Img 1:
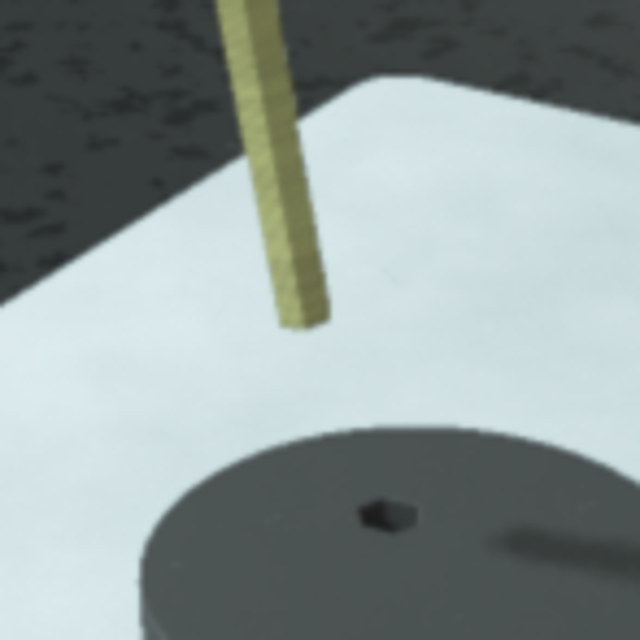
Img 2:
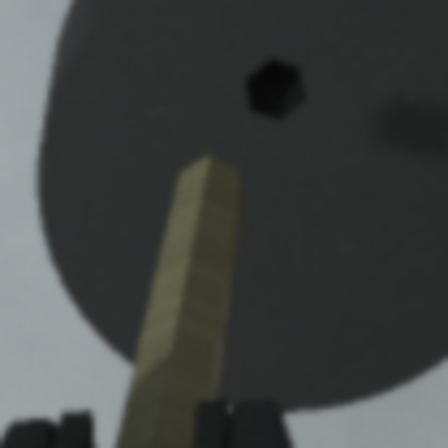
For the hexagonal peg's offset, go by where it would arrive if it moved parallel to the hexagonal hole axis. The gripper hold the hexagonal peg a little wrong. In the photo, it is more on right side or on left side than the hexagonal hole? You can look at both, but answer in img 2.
Left side

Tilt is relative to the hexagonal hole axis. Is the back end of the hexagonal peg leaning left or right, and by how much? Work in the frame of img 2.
Left, 8°

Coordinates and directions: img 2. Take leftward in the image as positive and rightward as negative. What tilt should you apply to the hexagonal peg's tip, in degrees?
8°

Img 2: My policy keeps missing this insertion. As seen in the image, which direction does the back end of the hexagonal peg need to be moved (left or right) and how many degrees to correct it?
Right, 8 degrees

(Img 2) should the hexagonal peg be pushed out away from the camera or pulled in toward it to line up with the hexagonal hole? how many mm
pushed out away from the camera, 2.1 mm

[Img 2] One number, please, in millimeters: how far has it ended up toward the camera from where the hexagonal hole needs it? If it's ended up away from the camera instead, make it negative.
+2.1 mm

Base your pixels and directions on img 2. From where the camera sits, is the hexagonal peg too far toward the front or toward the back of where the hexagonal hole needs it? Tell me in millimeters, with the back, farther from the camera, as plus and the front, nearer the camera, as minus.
-2.1 mm
